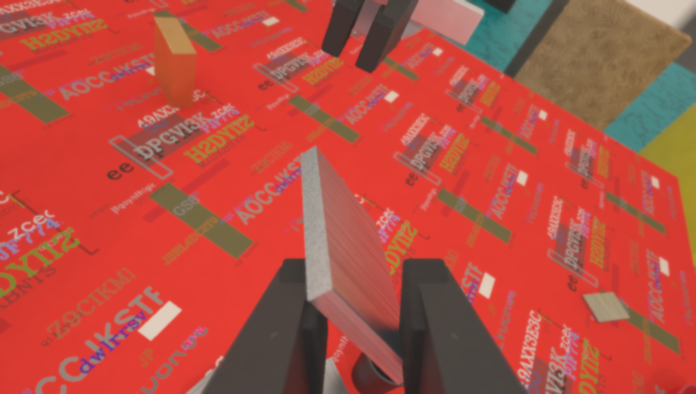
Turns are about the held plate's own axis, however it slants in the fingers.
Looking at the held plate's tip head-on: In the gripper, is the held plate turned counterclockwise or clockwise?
Clockwise
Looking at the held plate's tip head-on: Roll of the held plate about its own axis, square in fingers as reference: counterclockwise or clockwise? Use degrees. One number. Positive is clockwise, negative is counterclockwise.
31
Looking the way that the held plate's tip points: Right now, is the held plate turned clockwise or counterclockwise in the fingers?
Counterclockwise
